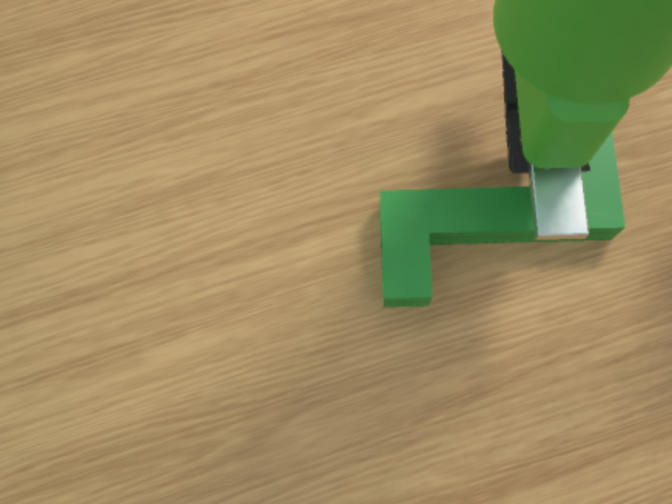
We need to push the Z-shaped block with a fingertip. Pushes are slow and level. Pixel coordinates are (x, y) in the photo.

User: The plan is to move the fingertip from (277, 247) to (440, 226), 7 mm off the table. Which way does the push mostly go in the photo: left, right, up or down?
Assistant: right

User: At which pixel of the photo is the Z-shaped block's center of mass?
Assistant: (497, 215)

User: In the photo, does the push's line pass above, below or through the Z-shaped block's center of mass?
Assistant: Through it

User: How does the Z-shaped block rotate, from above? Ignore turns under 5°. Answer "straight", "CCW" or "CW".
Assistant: straight
